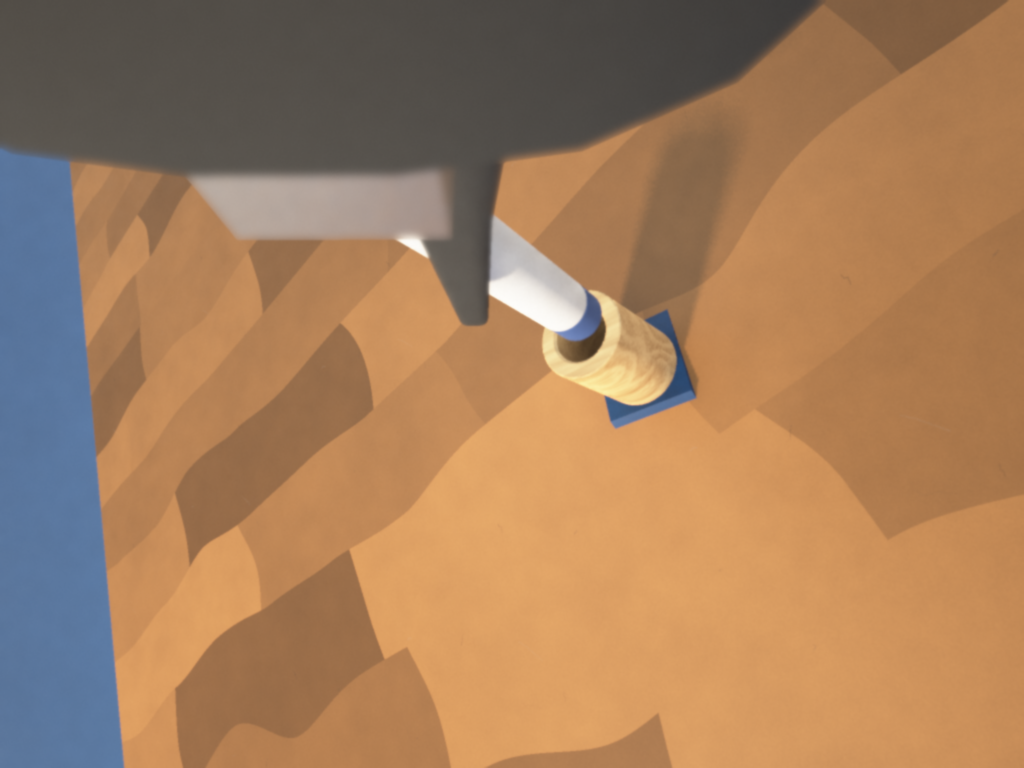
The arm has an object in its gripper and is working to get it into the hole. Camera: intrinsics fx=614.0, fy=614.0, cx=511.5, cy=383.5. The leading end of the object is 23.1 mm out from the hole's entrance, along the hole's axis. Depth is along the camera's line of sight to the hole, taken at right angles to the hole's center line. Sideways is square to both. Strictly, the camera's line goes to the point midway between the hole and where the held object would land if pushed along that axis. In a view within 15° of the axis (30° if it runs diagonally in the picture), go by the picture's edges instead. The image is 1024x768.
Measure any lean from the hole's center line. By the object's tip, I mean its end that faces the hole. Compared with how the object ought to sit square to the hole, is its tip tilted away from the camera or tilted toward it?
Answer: Away from the camera
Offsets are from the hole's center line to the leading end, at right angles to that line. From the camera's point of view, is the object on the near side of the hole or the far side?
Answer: The near side.
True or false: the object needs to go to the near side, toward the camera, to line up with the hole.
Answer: False
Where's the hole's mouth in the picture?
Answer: (579, 333)
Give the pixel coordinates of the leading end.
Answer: (579, 317)
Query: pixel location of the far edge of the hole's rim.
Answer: (559, 322)
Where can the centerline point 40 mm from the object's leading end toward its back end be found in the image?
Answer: (504, 265)
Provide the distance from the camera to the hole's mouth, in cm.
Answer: 19.5 cm
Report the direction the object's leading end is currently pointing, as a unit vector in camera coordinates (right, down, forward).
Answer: [0.49, 0.18, 0.85]
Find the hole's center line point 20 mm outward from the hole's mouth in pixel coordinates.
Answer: (542, 313)
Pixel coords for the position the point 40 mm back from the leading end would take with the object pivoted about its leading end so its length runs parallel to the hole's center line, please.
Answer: (481, 260)
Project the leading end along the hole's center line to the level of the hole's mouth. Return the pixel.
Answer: (621, 341)
